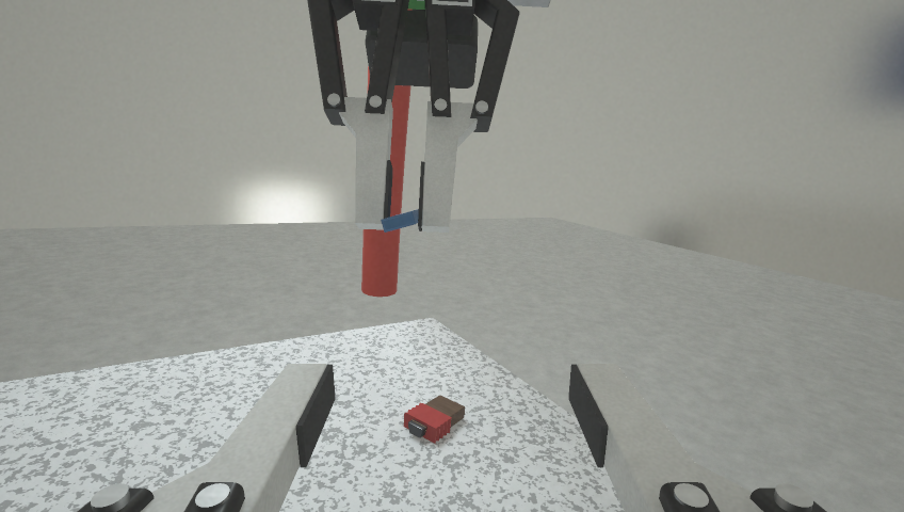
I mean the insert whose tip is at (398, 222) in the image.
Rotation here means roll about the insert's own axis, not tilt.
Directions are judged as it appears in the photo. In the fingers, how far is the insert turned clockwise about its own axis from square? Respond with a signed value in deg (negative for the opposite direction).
-18
